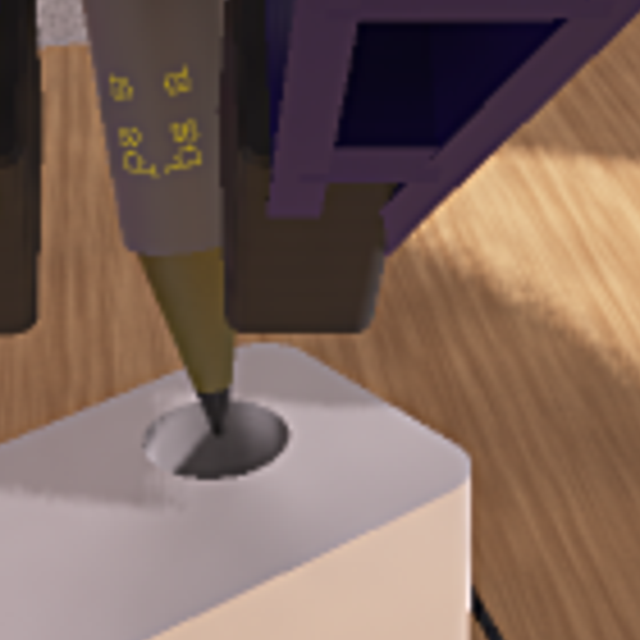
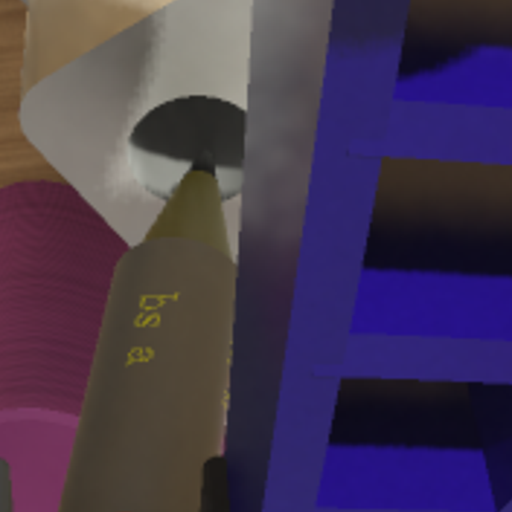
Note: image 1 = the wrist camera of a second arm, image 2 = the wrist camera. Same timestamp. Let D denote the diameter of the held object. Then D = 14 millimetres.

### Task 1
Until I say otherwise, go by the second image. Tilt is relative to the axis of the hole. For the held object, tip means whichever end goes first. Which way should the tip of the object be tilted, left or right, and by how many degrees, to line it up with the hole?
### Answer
Left, 10.0 degrees
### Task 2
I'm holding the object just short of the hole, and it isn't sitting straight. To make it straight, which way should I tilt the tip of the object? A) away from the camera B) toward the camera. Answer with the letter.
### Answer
A
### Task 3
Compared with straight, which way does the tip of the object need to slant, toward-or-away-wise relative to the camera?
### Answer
Away from the camera
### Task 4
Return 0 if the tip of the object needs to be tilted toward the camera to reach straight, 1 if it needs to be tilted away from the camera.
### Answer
1
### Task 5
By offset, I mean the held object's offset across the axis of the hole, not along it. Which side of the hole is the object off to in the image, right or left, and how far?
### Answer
Right, 1.0 mm
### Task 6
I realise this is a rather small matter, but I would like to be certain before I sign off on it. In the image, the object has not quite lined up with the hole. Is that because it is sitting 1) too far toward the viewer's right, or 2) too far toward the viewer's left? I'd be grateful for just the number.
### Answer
1
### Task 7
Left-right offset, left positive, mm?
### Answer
-1.0 mm
